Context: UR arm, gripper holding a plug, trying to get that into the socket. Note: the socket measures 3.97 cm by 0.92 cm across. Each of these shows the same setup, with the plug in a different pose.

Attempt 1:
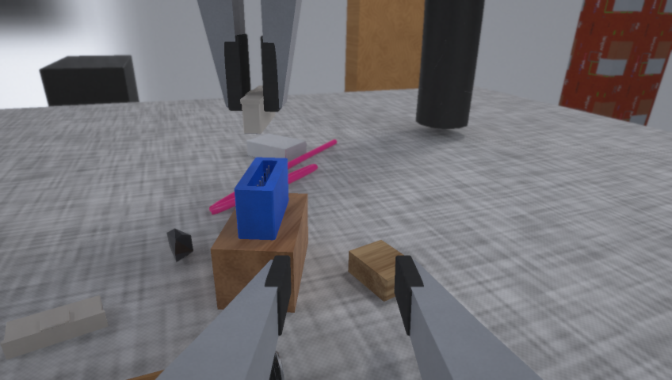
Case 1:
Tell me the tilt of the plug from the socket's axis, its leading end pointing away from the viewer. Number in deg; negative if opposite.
0.0

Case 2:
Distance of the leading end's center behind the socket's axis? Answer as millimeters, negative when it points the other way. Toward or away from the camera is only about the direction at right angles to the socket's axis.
0

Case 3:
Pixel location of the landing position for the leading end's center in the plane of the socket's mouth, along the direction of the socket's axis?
(263, 172)

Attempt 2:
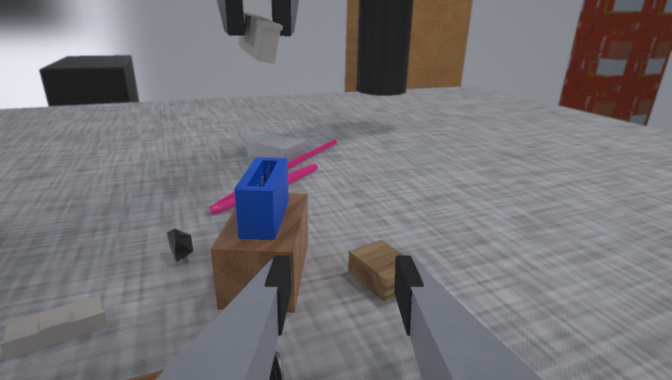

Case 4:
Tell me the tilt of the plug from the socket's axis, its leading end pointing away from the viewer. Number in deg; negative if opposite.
2.8

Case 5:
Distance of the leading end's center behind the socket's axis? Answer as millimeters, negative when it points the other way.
-3

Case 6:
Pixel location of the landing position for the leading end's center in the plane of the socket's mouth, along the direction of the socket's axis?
(261, 174)
